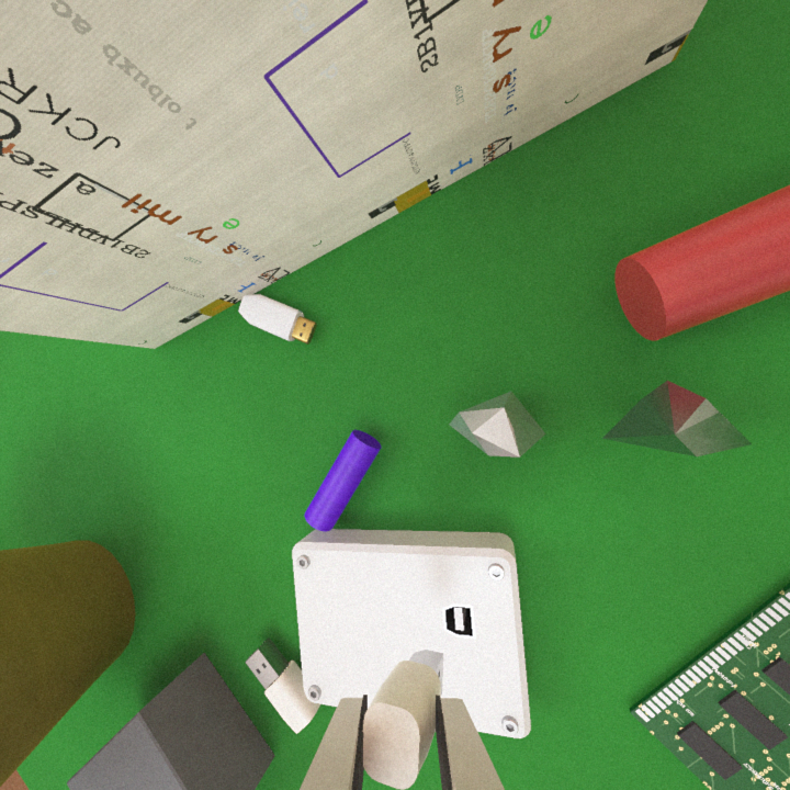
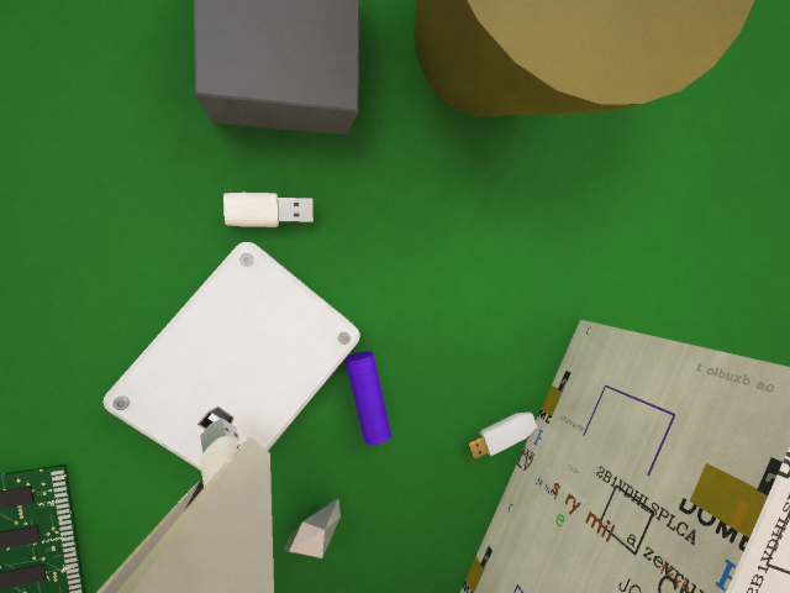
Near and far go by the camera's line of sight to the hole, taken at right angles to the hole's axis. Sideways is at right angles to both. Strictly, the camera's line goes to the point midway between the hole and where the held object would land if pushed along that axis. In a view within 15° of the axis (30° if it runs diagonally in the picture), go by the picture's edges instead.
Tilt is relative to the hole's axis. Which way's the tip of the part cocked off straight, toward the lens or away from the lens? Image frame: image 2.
Toward
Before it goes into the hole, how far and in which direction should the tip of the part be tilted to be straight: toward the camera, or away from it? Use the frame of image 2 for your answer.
5° away from the camera
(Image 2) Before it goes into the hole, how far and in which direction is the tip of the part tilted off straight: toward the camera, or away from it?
5° toward the camera
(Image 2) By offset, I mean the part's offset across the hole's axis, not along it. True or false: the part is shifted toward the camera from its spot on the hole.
True
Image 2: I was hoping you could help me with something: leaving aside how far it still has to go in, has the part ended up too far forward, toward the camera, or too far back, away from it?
forward
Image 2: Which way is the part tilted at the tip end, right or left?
Left
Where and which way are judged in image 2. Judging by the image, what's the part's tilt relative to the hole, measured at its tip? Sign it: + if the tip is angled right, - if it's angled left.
-17°
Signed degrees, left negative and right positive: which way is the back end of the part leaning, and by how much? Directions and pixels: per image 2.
+17°
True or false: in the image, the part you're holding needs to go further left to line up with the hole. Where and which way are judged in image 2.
True
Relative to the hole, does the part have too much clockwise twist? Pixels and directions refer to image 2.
Yes.
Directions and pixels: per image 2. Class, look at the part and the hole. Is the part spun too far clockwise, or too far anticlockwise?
clockwise
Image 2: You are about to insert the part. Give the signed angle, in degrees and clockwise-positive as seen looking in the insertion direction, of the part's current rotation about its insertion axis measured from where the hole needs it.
+5°
